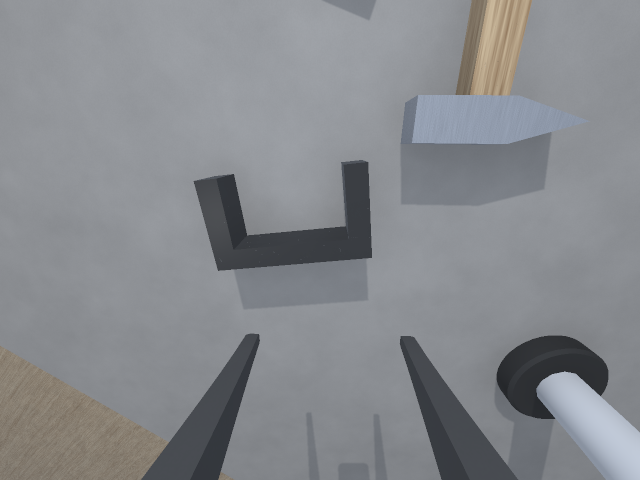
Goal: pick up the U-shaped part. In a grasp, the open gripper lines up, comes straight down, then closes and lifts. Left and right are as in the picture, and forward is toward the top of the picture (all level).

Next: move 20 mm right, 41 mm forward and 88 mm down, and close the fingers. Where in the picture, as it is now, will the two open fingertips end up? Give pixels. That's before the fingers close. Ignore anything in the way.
(313, 209) and (401, 209)

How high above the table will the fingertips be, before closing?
21 mm

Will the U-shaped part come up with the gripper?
Yes.

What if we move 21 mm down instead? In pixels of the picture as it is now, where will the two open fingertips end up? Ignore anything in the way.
(269, 310) and (389, 311)

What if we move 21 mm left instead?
(215, 336) and (354, 338)
